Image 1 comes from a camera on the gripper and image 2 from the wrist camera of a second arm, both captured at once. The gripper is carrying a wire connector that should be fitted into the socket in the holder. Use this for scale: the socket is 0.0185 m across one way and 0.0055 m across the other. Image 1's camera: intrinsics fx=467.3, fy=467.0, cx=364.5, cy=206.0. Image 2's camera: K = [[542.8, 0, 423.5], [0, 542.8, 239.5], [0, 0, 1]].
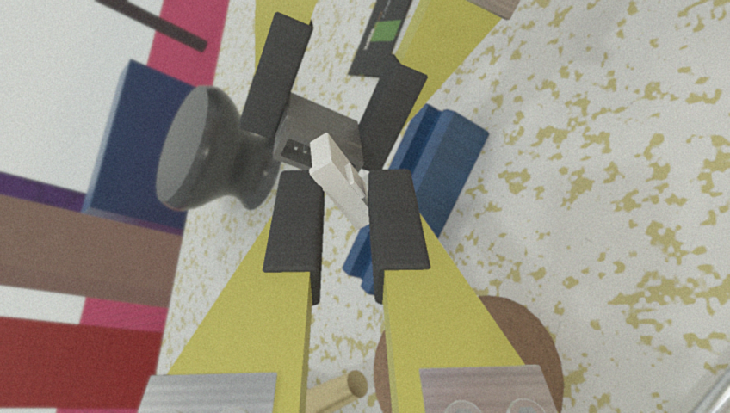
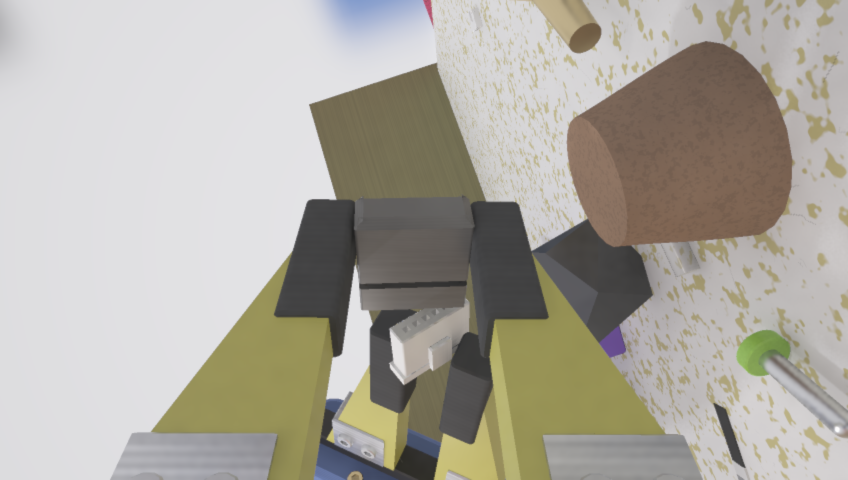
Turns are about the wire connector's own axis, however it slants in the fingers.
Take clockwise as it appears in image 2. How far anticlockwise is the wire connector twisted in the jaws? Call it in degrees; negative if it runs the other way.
-31

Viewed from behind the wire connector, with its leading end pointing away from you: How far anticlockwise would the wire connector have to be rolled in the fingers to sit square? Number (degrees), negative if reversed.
-31

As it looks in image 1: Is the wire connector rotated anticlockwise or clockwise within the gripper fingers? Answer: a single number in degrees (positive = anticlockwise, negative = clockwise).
31
